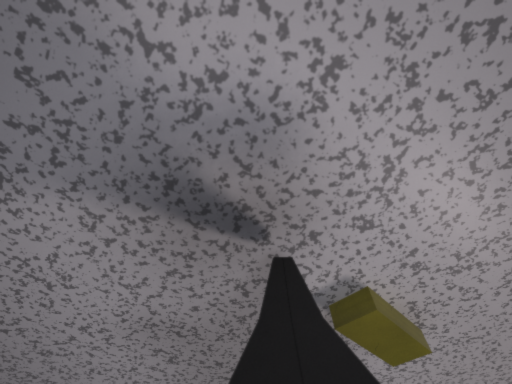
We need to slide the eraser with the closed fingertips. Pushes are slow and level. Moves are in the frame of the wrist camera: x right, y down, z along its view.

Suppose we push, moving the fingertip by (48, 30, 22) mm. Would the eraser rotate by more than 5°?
Yes.
